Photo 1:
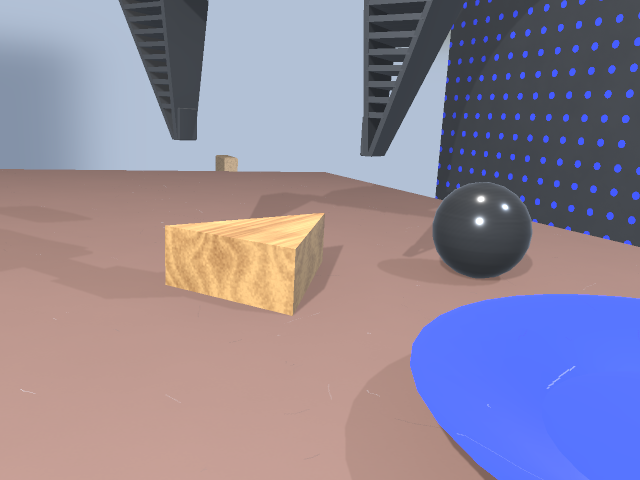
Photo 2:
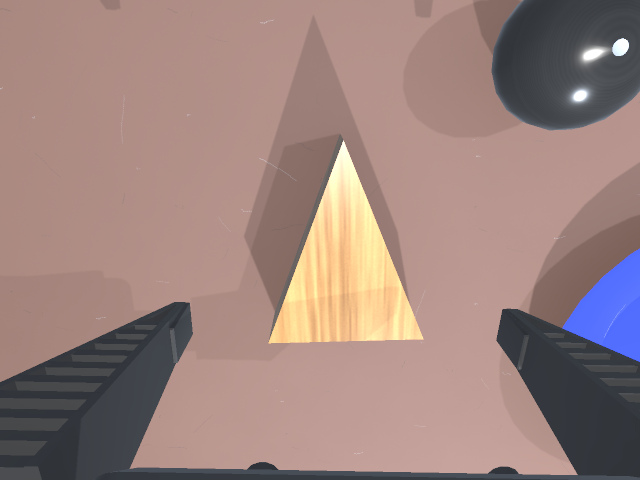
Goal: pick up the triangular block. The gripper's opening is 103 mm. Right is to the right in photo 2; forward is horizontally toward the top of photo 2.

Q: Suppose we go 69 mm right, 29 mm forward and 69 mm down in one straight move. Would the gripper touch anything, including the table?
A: Yes.
